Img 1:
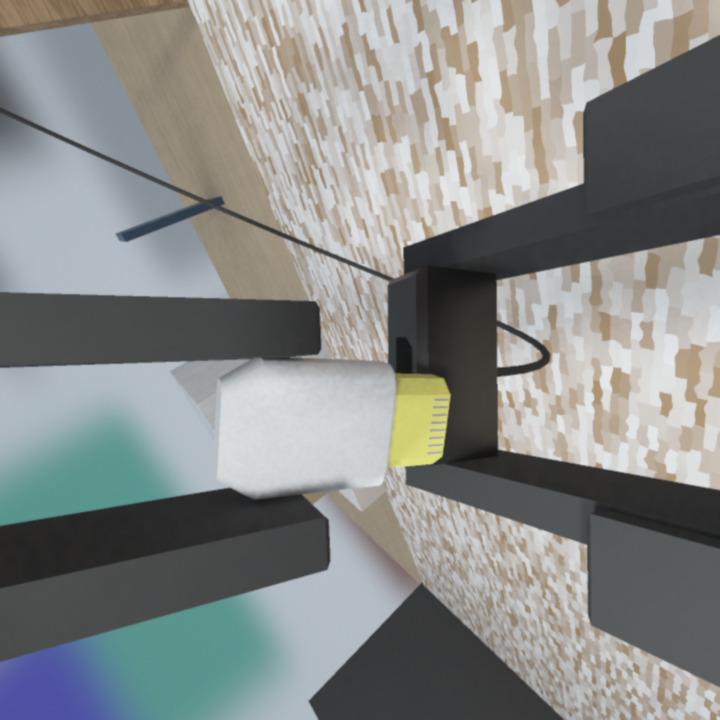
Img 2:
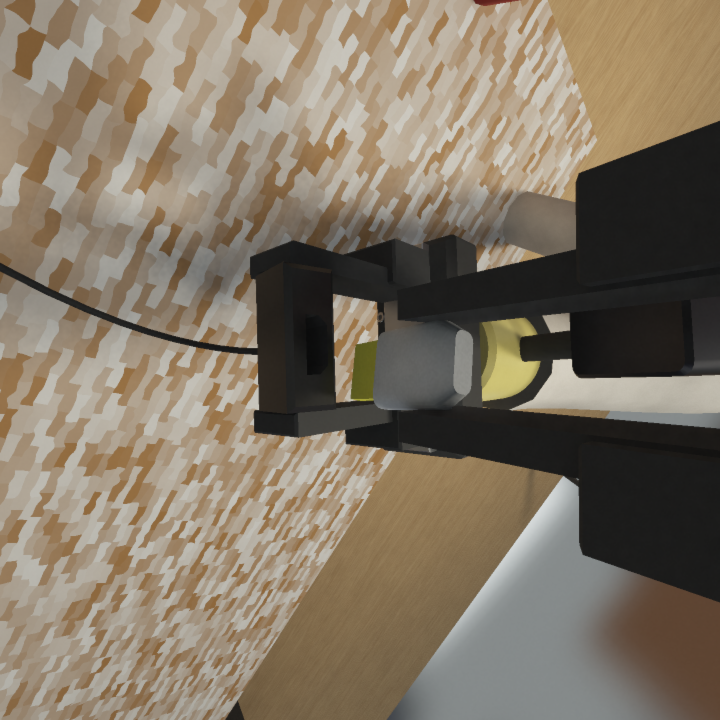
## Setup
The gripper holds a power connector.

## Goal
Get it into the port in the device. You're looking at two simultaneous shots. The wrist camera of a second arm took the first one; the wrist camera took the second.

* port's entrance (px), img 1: (404,374)
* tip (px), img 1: (436,420)
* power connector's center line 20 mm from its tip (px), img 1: (346,424)
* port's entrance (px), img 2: (317,344)
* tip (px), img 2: (361,373)
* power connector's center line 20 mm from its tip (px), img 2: (402,368)
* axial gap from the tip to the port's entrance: 1.5 mm
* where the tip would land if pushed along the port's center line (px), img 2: (358,373)
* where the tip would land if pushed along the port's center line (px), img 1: (443,420)
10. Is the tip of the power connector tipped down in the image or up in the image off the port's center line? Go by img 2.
down
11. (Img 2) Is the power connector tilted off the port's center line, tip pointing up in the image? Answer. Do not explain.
no
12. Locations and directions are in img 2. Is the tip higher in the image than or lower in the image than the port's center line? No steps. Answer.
lower
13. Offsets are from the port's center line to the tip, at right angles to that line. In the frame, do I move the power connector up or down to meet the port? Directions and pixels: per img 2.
up
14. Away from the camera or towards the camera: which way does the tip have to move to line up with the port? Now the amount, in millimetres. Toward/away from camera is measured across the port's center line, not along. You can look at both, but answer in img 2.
14.6 mm towards
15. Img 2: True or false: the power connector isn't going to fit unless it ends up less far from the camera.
True
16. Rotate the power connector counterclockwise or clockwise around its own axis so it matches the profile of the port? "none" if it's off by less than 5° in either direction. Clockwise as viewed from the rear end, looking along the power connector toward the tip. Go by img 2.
counterclockwise
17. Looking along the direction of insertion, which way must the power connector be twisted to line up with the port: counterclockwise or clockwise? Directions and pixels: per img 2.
counterclockwise
